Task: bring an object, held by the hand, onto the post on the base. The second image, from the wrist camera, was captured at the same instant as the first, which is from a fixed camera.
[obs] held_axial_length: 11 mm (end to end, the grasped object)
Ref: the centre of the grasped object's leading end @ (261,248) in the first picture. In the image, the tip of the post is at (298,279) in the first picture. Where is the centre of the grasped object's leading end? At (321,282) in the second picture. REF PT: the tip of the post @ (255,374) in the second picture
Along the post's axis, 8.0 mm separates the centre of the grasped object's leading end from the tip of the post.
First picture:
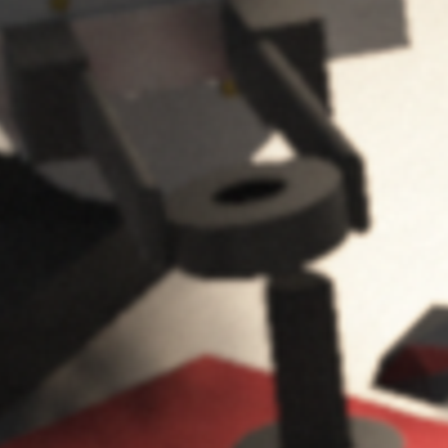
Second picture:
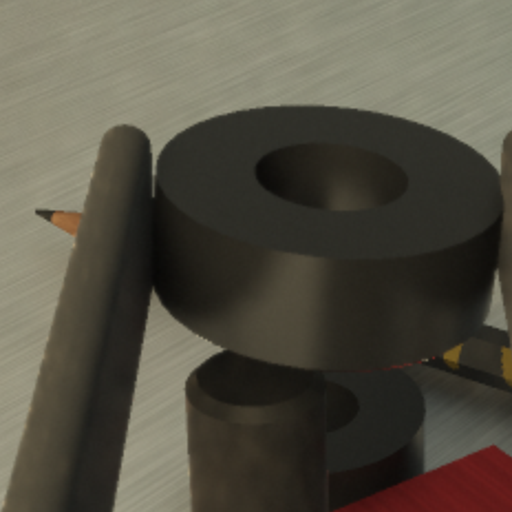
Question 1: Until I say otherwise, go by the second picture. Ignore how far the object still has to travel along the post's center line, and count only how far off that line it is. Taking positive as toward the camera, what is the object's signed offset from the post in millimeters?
-2.8 mm
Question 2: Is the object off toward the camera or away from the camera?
away from the camera
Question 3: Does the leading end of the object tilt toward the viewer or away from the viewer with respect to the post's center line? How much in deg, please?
0°
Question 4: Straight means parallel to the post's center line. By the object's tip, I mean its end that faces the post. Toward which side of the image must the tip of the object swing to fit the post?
Right
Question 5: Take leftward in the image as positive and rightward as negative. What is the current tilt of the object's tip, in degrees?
5°
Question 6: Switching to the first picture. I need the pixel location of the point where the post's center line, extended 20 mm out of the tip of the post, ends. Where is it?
(286,174)
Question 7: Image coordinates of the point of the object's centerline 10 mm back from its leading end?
(251,196)
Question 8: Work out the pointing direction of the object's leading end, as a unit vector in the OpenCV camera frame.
[0.25, 0.93, 0.27]
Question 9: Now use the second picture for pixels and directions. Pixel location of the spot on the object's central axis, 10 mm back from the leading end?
(330,185)
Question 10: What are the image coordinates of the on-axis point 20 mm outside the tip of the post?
(249,180)
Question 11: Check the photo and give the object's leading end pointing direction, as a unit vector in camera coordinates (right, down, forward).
[-0.08, 0.89, 0.45]
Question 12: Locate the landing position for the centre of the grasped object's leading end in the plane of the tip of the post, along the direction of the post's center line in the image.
(322,357)
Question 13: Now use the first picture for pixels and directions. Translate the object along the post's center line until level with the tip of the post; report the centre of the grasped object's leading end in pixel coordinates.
(266,290)
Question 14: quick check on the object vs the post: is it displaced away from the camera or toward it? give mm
toward the camera, 4.0 mm
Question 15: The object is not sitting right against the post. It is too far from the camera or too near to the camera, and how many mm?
Too near to the camera, by 4.0 mm.
